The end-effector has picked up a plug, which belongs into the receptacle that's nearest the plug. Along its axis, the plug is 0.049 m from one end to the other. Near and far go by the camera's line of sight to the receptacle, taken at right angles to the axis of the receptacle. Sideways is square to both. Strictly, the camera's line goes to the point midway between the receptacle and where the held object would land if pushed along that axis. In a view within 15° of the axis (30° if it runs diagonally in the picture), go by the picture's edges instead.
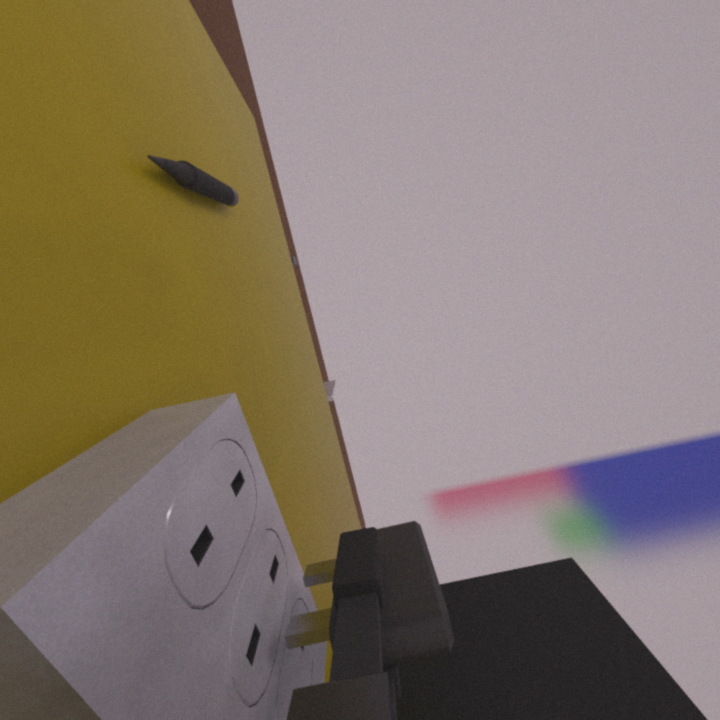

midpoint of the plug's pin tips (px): [297, 601]
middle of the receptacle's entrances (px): [265, 601]
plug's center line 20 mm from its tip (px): [352, 589]
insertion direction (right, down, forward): [-0.98, 0.21, 0.01]
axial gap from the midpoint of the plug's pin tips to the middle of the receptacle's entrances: 9 mm
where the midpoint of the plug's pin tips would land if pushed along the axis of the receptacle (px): [272, 606]

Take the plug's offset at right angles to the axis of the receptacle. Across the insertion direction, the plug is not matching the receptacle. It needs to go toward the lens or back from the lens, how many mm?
Toward the lens, 6 mm.

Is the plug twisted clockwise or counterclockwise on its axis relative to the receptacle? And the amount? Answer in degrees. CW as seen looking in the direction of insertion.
17° clockwise

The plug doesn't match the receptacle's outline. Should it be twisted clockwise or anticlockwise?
anticlockwise

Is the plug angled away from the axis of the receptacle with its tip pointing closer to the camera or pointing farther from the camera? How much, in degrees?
1° farther

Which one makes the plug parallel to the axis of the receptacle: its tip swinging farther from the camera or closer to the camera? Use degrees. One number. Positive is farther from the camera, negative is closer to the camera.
-1

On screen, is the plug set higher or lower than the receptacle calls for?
lower

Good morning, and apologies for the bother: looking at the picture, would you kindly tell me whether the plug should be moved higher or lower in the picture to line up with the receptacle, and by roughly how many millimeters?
Higher, by 1 mm
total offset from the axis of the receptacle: 7 mm
